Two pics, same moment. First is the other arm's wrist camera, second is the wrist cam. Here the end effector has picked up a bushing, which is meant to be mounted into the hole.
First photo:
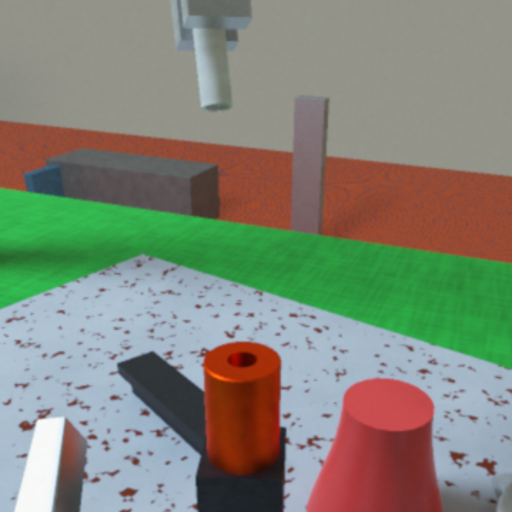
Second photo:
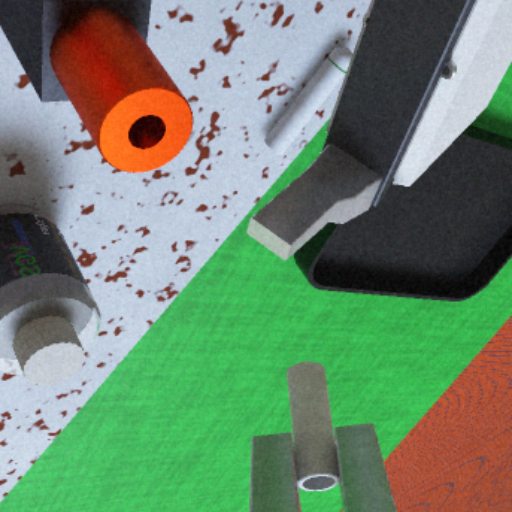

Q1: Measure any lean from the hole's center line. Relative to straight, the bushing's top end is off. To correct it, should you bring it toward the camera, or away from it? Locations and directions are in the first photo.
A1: toward
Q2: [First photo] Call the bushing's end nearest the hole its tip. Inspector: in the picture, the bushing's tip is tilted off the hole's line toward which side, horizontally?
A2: Right
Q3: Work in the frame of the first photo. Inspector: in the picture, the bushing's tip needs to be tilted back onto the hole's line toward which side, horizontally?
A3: Left
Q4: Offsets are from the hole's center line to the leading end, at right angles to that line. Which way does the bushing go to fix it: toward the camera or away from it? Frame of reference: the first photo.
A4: Away from the camera, 3.1 mm.
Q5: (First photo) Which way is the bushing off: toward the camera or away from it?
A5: Toward the camera, 3.1 mm.
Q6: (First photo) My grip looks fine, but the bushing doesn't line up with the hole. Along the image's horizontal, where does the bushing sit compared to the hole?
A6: To the left of it.
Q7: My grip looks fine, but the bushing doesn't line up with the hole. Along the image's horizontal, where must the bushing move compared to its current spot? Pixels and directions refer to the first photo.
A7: To the right of it.
